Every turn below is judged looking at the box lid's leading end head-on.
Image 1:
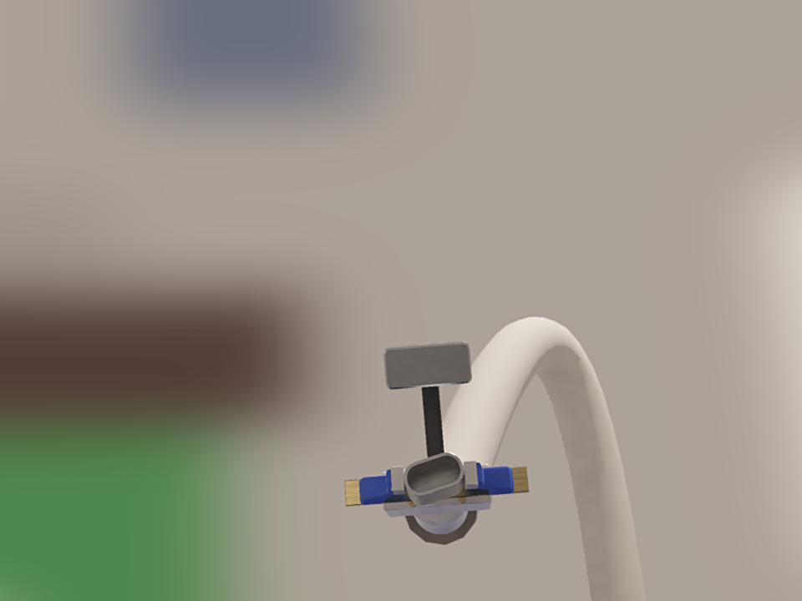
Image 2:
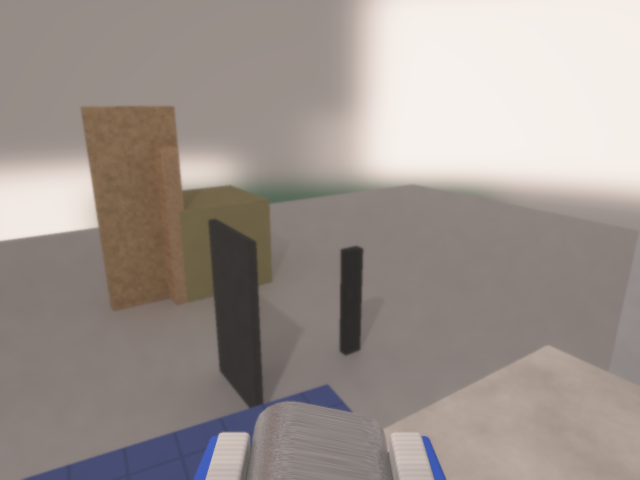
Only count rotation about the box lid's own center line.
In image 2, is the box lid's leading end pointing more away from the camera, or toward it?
away
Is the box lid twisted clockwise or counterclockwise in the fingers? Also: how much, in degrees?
counterclockwise, 14 degrees
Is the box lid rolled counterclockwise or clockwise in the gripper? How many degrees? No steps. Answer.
counterclockwise, 14 degrees
